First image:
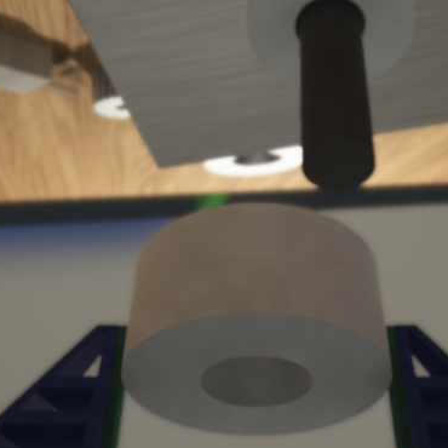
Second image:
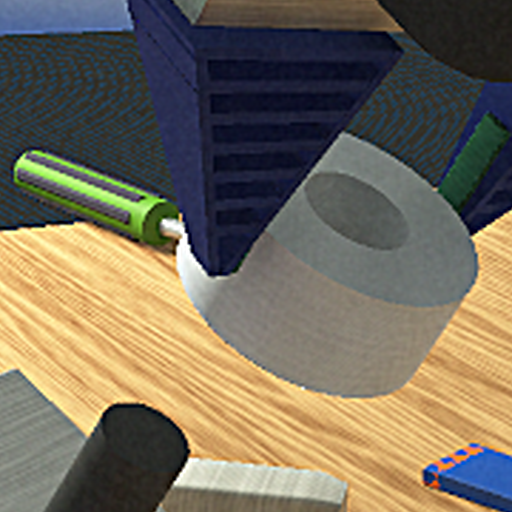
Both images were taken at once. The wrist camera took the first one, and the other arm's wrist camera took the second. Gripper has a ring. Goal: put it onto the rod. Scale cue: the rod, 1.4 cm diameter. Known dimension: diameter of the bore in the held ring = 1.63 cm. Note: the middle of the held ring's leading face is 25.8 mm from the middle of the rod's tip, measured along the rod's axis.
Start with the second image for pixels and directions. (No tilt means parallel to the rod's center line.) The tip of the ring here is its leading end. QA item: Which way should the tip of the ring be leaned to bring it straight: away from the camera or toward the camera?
The tip should be leaned 2° toward the camera.

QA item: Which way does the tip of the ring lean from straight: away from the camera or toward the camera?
The tip leans 2° away from the camera.

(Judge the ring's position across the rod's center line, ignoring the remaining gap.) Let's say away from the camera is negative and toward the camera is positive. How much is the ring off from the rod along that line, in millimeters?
-11.7 mm

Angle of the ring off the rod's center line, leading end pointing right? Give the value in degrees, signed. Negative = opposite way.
+1

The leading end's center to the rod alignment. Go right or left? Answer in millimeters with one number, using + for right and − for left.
-8.4

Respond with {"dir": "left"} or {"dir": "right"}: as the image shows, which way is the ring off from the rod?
{"dir": "right"}
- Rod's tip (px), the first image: [338, 166]
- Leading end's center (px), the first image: [256, 278]
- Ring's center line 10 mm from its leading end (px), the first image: [256, 333]
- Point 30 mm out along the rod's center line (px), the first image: [346, 304]
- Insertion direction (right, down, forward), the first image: [0.04, -0.74, 0.68]
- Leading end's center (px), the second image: [300, 302]
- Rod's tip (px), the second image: [145, 436]
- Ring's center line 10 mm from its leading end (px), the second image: [332, 251]
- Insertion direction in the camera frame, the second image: [-0.51, 0.74, 0.44]
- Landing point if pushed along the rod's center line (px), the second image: [220, 426]
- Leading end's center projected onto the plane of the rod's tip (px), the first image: [261, 162]

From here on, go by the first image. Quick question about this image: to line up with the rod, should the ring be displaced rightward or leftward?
It should be displaced rightward.

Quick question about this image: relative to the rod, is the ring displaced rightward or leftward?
It's displaced leftward.
